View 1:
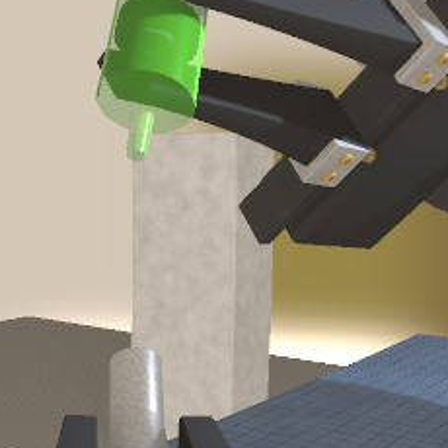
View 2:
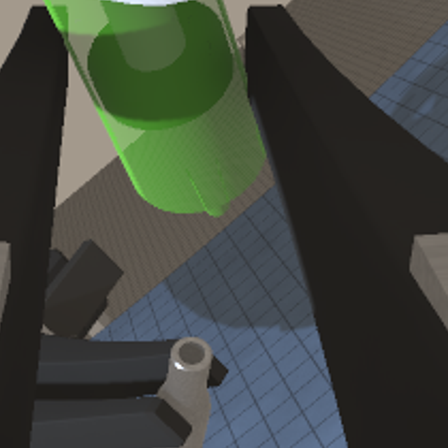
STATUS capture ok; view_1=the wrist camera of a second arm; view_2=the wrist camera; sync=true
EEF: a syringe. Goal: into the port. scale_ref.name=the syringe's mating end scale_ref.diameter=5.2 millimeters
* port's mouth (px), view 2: [191, 353]

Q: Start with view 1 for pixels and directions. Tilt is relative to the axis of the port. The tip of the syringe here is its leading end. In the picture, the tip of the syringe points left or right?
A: left

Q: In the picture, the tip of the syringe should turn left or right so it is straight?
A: right

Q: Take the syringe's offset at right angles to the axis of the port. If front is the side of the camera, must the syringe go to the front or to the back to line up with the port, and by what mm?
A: To the front, 1.1 mm.

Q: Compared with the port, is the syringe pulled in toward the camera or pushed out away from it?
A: Pushed out
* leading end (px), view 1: [135, 155]
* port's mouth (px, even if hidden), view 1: [135, 361]
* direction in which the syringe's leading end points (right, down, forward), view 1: [-0.21, 0.89, -0.41]
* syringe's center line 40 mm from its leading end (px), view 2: [154, 45]
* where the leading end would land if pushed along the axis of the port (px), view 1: [146, 365]
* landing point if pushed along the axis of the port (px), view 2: [191, 361]
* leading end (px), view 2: [217, 206]

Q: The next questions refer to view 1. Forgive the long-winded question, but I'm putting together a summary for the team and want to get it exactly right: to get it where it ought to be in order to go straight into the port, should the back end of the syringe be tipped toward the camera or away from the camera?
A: Away

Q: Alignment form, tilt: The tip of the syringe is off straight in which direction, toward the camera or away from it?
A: The tip is off straight by 14.1° away from the camera.

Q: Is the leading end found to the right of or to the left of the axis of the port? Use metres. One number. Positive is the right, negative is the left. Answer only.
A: 0.0018
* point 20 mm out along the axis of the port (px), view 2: [200, 304]
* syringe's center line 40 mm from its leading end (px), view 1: [159, 22]
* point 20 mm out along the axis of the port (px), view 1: [132, 274]

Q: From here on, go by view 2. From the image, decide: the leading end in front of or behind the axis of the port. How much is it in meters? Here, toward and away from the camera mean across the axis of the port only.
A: in front, 0.0021 m

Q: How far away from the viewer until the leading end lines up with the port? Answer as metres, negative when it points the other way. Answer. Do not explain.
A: 0.0021
